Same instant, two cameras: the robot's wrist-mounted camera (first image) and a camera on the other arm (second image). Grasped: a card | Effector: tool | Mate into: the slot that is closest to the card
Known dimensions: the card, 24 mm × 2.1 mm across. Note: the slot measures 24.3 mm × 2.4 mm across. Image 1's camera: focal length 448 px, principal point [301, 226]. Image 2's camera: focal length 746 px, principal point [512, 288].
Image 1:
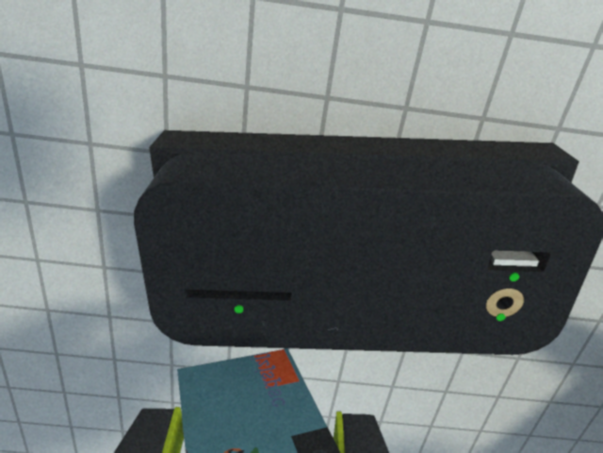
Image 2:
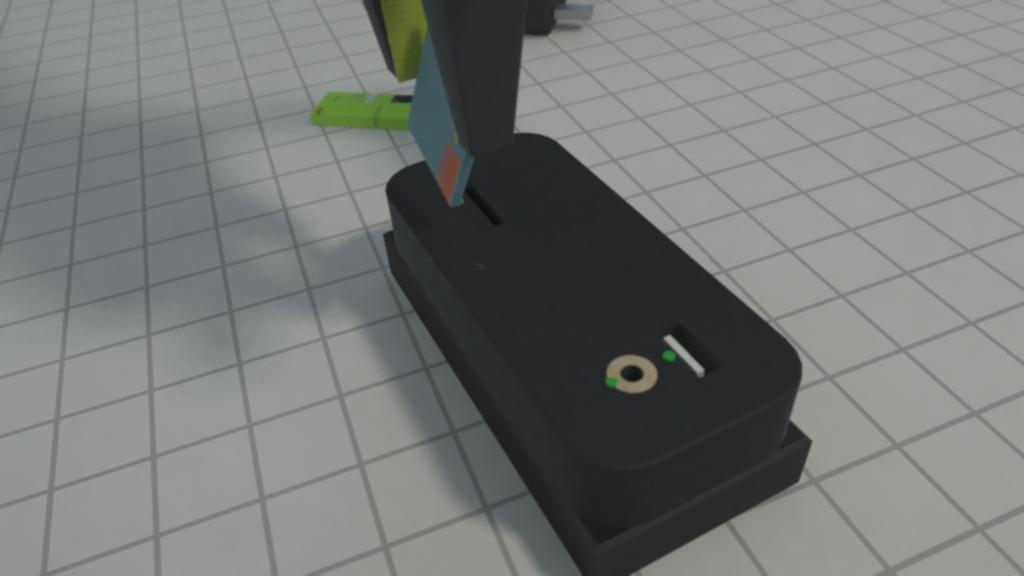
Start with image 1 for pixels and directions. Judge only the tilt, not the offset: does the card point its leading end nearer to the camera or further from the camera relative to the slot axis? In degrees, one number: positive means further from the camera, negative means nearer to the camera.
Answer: 15
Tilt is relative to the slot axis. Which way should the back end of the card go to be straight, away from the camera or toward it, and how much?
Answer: Away from the camera, 15 degrees.
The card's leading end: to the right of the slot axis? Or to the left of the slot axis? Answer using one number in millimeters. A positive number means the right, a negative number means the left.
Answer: 2
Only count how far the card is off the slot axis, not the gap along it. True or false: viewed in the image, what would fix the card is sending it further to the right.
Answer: False
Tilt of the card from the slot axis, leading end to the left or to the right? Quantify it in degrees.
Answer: 16° left
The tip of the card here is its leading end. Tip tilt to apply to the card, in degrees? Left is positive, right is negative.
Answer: -16°
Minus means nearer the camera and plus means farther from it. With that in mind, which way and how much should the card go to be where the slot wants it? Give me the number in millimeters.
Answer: -9 mm
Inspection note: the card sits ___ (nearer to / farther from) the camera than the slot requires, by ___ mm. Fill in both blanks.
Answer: Farther from, 9 mm
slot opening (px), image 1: [238, 295]
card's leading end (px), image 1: [234, 361]
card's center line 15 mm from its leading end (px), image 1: [248, 408]
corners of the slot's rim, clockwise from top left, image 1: [184, 289], [291, 292], [291, 300], [185, 297]
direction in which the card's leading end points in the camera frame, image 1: [-0.31, -0.31, 0.90]
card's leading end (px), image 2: [432, 164]
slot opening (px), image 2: [475, 197]
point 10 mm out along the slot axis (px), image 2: [471, 158]
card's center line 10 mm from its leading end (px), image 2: [441, 128]
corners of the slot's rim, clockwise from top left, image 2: [448, 173], [458, 170], [504, 222], [494, 226]
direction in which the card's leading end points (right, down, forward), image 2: [-0.26, 0.59, 0.77]
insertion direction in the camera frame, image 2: [0.06, 0.75, 0.66]
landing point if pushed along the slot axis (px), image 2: [439, 210]
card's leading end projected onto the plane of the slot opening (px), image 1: [241, 324]
